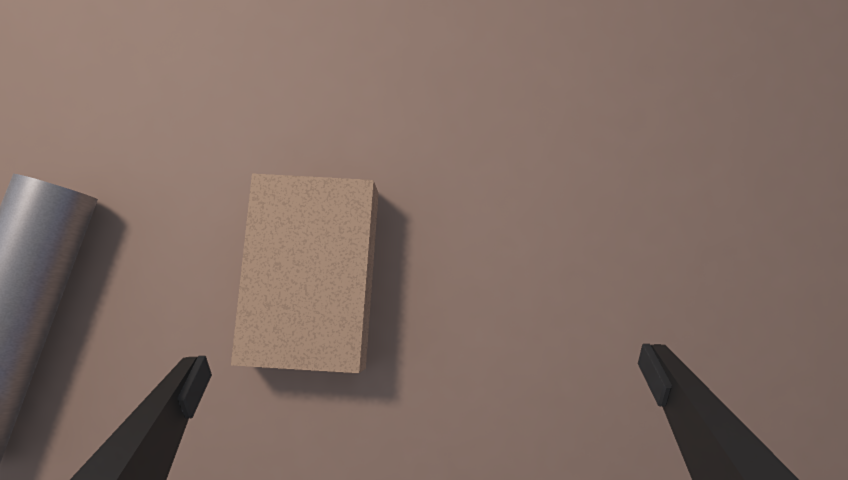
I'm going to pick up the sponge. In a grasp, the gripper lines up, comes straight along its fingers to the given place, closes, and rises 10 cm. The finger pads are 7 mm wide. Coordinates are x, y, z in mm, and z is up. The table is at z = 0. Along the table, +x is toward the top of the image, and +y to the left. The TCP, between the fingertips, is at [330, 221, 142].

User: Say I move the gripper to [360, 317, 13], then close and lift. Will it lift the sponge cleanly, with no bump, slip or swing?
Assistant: No
